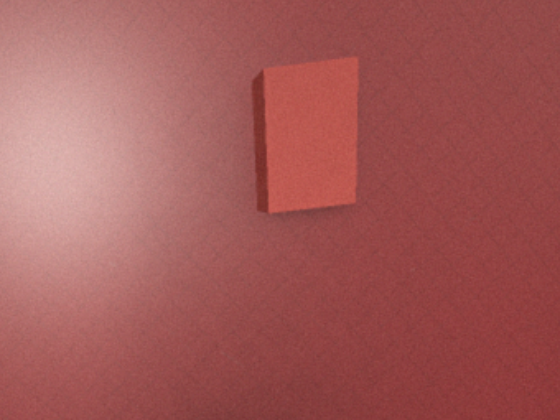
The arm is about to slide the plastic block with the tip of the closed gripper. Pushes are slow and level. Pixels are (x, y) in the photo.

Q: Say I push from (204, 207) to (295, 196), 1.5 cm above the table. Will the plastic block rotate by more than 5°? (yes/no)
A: yes
